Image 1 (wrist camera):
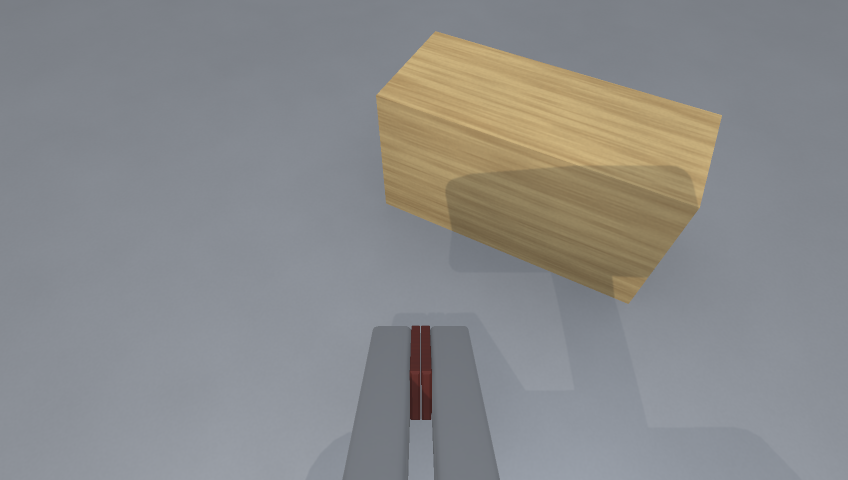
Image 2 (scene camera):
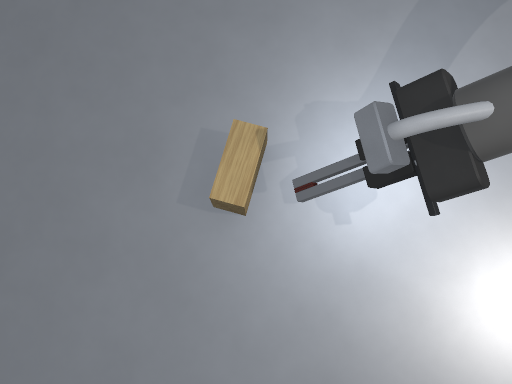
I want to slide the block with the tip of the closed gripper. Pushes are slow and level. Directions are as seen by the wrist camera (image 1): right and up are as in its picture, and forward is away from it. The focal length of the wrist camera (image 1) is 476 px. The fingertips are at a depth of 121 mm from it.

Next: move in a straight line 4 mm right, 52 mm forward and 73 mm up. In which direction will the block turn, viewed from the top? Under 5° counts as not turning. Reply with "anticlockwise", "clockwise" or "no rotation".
clockwise

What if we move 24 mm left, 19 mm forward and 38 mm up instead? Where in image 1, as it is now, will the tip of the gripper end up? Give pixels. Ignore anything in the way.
(338, 201)

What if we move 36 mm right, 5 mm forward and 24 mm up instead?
(556, 250)
